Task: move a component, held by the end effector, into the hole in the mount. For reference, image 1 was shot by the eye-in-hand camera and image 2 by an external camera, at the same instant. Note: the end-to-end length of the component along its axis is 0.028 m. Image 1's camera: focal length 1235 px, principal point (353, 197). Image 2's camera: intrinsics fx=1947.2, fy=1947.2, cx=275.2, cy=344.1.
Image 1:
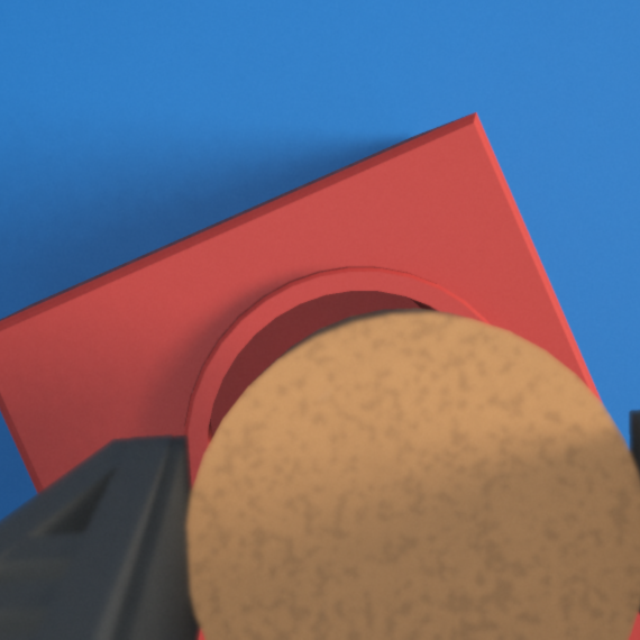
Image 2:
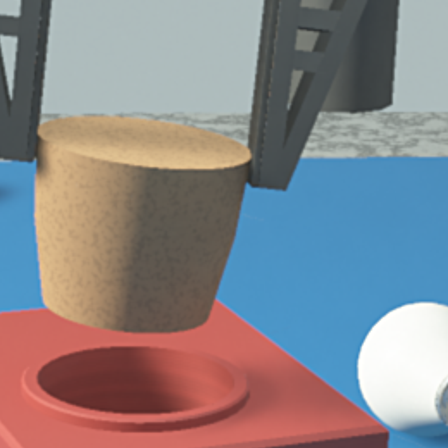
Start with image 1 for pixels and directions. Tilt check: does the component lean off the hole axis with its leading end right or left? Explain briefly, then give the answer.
Leading end at (396, 462)
20 mm back along its center line: (410, 516)
If it were straight, that would be at (430, 511)
The difference has a component of 19.8 px left
At about 12.02 px/mm, that's 19.8 / 12.02 = 1.6 mm
Its tail end leans asin(1.6 / 20) = 5° that way, so its leading end points right
Answer: right
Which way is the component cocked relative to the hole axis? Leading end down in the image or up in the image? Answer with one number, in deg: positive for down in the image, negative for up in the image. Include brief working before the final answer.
Leading end at (396, 462)
20 mm back along its center line: (410, 516)
If it were straight, that would be at (430, 511)
The difference has a component of 4.1 px down in the image
At about 12.19 px/mm, that's 4.1 / 12.19 = 0.3 mm
Its tail end leans asin(0.3 / 20) = 1° that way, so its leading end points up in the image
Answer: -1
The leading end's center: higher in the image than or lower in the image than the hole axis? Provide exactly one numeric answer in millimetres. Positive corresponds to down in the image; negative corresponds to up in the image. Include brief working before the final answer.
Leading end at (396, 462), hole at (362, 444)
Gap along the axis ≈ 13.0 mm
Pushed straight in, it lands at (379, 438)
Its miss has a component of 6.3 px up in the image
Scale that way ≈ 9.21 px/mm
Offset = 6.3 / 9.21 = 0.7 mm
Answer: -0.7
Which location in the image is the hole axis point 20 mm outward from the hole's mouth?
(386, 485)
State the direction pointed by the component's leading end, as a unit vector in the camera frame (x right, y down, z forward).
[-0.02, -0.01, 1.00]
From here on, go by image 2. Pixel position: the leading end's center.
(126, 306)
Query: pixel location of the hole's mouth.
(135, 378)
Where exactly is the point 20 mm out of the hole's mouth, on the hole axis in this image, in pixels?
(138, 265)
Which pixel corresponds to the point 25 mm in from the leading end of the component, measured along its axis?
(142, 161)
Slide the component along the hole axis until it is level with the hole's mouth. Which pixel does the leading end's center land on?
(124, 379)
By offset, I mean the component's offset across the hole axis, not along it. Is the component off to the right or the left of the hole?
It's off to the left.
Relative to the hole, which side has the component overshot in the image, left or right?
Left
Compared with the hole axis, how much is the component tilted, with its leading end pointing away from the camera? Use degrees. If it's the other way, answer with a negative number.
-1
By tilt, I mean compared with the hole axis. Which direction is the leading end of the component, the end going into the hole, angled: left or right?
left
